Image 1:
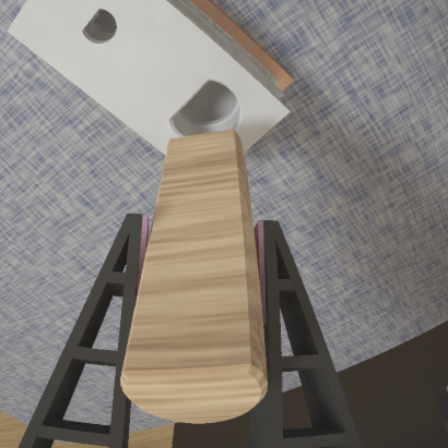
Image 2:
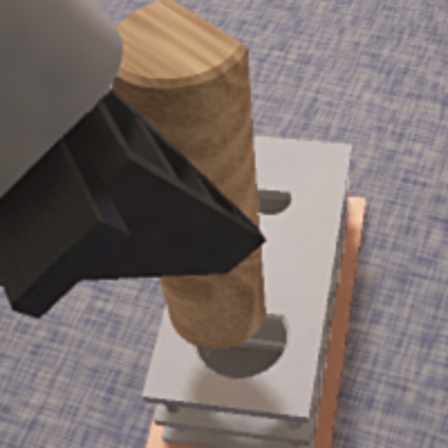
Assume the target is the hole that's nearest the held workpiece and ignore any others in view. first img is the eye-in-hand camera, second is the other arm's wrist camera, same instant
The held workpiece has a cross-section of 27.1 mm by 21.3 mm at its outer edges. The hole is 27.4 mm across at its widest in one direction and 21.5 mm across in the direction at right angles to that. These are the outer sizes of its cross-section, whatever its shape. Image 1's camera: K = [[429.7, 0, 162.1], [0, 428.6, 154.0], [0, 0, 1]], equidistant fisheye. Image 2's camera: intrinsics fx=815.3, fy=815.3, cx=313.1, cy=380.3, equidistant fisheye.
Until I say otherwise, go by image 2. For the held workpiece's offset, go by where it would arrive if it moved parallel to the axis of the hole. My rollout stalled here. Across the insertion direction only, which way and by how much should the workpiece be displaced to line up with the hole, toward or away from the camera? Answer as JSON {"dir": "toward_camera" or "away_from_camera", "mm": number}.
{"dir": "away_from_camera", "mm": 2.3}
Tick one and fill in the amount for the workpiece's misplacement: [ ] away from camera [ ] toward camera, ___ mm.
Toward camera, 2.3 mm
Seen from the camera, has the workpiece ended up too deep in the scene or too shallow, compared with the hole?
Too shallow
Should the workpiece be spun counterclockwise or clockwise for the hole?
Counterclockwise
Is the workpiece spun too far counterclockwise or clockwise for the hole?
Clockwise
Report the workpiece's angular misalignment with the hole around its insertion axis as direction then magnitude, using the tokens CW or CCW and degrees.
CW 37
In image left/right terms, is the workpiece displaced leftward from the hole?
Yes
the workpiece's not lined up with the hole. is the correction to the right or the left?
to the right
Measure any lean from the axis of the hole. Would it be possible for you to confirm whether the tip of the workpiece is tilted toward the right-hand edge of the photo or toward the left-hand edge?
It is tilted toward the left-hand edge.
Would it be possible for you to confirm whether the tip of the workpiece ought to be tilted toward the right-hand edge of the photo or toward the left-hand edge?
It ought to be tilted toward the right-hand edge.
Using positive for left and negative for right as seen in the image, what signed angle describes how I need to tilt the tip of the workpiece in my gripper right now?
-2°
